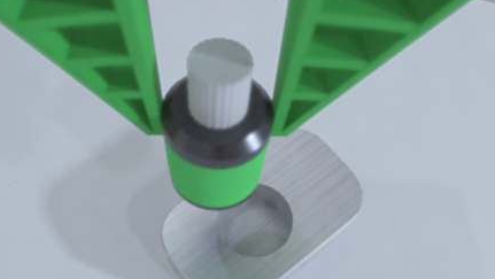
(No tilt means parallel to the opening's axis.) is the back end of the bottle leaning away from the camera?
yes

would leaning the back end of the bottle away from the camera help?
no

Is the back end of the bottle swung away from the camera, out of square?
Yes

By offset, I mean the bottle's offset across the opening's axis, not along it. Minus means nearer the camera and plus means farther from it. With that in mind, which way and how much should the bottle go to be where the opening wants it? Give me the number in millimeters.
-1.2 mm

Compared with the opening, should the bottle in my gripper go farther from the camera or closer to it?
It should go closer to the camera.

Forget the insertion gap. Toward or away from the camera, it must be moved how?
Toward the camera

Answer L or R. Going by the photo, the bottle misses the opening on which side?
L

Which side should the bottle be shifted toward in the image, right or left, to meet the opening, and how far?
Right, 11.7 mm

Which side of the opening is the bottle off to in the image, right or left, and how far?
Left, 11.7 mm
